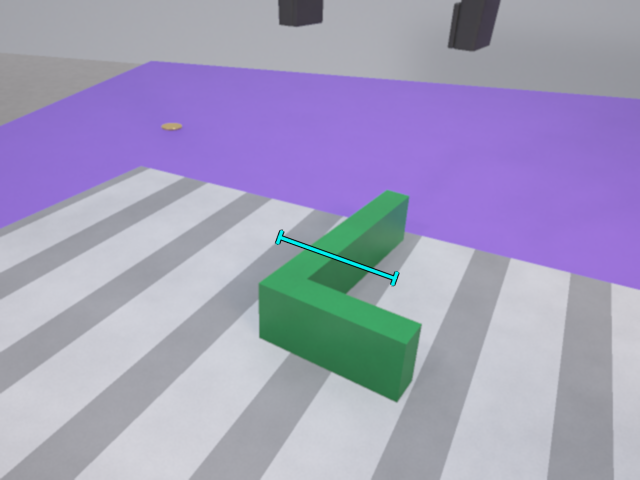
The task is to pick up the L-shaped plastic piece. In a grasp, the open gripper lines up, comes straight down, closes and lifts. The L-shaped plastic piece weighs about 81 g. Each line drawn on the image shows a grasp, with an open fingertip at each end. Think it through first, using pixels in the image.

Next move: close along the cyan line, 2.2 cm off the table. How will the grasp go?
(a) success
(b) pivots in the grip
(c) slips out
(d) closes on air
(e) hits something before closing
Open fingertips: (279, 237) and (394, 278)
Way in: clear.
The fingers overlap it by 1.0 cm from their tips.
Width at the pads: 1.5 cm
Once gripped, the pads press on it head-on.
Weight: about 81 g
Center of mass: (345, 278), 1.2 cm horizontally from the middle of where it's gripped
The pads can hold that.
Answer: a
